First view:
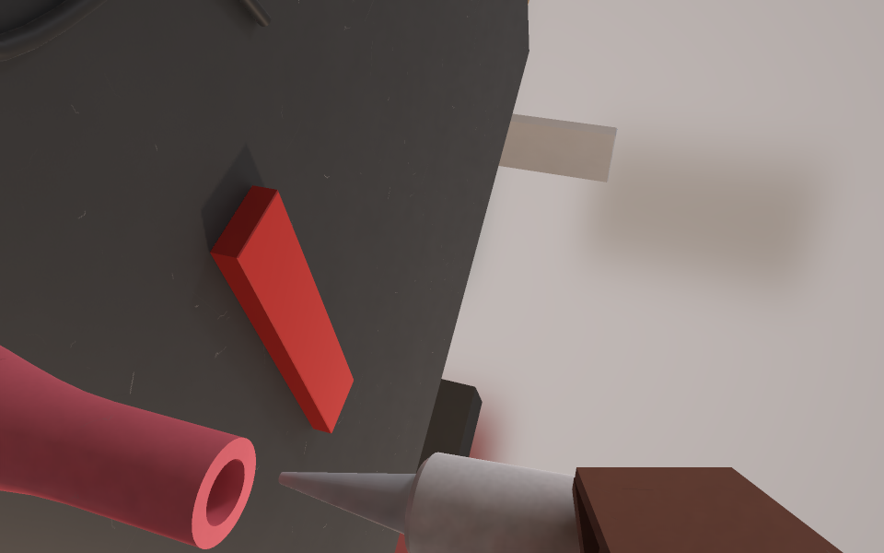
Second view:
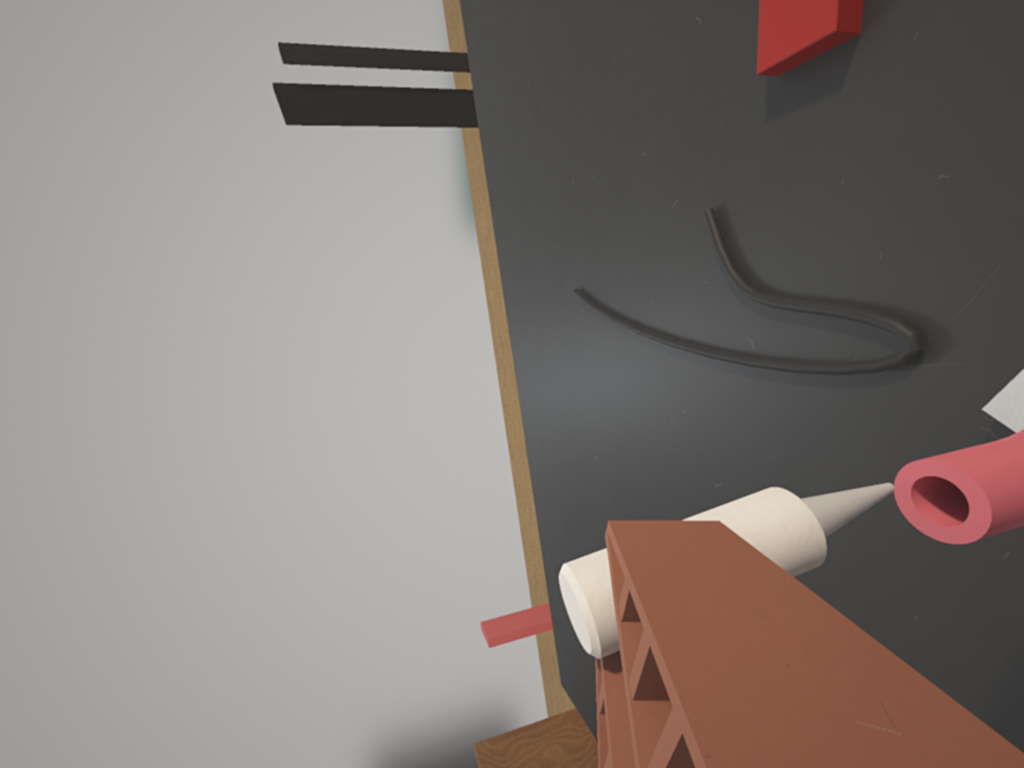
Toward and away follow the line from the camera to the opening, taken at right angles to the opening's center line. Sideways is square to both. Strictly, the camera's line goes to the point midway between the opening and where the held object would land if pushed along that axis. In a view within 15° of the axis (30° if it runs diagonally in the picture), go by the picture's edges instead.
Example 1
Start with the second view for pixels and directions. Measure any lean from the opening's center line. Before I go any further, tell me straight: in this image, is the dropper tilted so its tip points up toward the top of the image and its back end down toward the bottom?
Yes
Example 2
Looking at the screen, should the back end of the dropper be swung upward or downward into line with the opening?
upward
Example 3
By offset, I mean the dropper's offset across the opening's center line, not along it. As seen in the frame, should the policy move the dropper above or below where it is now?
Below
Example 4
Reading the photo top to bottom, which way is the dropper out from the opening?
Toward the top
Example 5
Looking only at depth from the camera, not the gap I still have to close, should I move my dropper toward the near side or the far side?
Toward the near side.
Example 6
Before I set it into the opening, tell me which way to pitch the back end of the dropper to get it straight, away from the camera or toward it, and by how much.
Toward the camera by 7°
